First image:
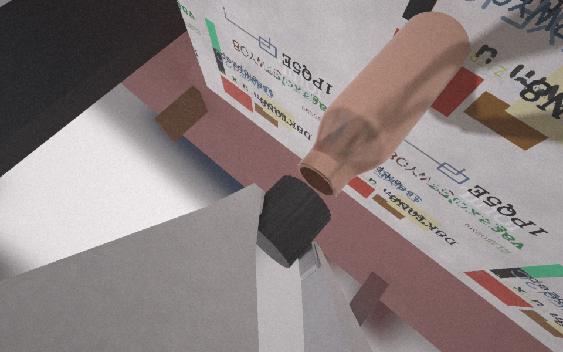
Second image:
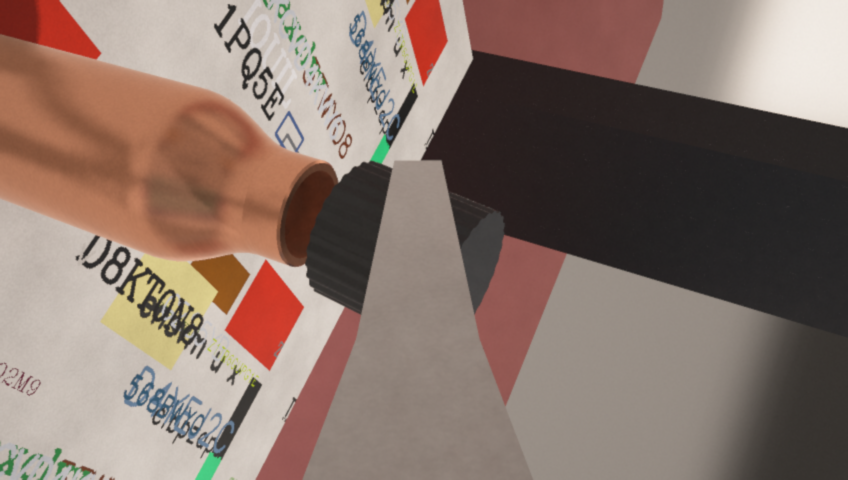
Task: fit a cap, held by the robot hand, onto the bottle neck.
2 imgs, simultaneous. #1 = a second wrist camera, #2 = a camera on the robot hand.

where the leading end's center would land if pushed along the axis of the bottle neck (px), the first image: [319, 182]
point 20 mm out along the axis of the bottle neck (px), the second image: [390, 240]
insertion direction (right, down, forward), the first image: [0.65, -0.71, 0.27]
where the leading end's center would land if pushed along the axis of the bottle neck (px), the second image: [306, 214]
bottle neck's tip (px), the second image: [311, 214]
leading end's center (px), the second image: [349, 228]
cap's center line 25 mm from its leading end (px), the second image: [451, 274]

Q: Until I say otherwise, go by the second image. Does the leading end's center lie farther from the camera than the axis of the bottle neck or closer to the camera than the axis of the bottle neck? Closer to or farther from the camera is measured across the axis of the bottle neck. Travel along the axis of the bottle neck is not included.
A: closer
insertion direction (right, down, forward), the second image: [-0.89, -0.29, 0.35]
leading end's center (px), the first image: [305, 199]
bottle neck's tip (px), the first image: [316, 181]
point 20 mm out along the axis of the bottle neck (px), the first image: [290, 211]

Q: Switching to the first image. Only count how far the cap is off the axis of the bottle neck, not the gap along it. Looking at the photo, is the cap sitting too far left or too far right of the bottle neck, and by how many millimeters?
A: Too far right, 1.5 mm

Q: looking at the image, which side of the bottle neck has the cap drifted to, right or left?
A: right
